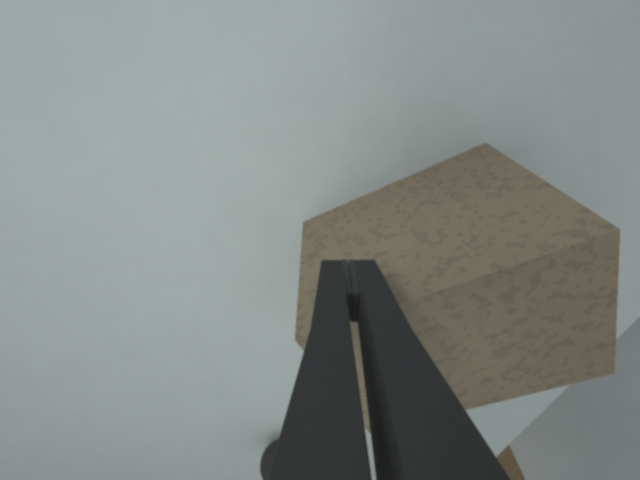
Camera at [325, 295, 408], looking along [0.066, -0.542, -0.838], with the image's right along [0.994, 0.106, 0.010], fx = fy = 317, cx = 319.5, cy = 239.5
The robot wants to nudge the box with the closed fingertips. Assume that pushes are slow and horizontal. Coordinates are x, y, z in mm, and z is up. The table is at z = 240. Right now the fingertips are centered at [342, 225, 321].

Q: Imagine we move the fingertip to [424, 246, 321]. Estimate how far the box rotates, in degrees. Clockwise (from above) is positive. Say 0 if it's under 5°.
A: 13
